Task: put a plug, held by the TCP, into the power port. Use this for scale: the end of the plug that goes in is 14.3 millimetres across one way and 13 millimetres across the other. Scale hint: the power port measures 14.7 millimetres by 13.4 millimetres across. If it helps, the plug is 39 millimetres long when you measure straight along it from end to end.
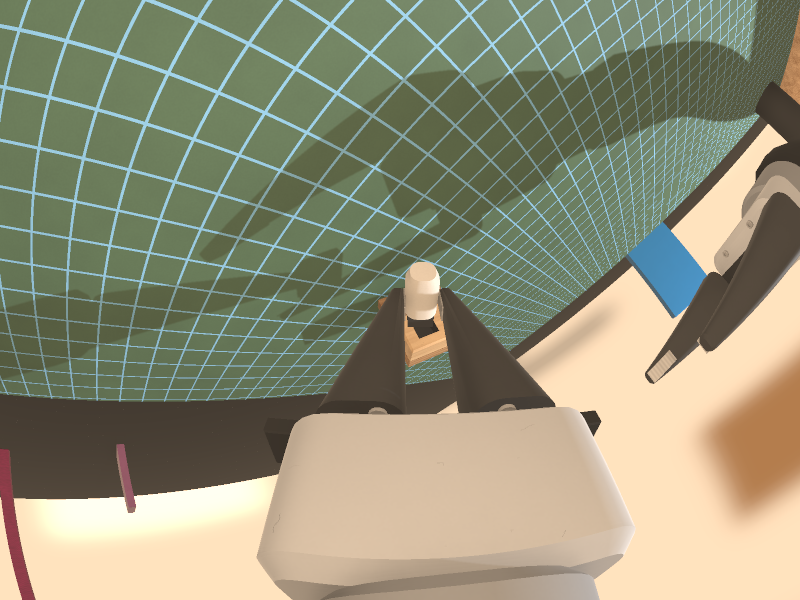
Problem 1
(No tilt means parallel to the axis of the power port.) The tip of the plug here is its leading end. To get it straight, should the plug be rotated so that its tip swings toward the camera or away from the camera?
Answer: Away from the camera
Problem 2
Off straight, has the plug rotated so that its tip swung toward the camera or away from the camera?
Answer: Toward the camera
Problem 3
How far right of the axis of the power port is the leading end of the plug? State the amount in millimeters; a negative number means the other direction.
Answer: -4.4
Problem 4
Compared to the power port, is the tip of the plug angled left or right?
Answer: Right.
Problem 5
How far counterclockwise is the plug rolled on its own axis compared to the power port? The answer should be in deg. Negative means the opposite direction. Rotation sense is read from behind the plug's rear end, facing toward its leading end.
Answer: -26
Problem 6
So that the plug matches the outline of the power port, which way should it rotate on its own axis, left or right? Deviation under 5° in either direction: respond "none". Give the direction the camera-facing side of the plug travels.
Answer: right
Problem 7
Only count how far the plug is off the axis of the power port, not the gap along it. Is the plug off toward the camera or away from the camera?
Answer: toward the camera
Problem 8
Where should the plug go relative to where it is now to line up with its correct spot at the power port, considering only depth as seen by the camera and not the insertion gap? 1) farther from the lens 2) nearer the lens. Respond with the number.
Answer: 1
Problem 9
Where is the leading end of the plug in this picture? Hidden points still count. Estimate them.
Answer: [419, 317]
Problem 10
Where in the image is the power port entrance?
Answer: [424, 326]
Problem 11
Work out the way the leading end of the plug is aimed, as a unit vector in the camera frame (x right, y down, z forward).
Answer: [0.00, 0.62, 0.79]
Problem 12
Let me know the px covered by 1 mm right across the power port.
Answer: 1.5
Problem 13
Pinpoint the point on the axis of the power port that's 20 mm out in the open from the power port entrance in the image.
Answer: [429, 310]
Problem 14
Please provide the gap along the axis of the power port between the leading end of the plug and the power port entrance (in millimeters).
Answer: 23.1 mm
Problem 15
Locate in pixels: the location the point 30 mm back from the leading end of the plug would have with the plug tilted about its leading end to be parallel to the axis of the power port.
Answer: [427, 288]
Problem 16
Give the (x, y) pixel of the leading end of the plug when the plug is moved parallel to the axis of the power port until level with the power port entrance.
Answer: [414, 336]
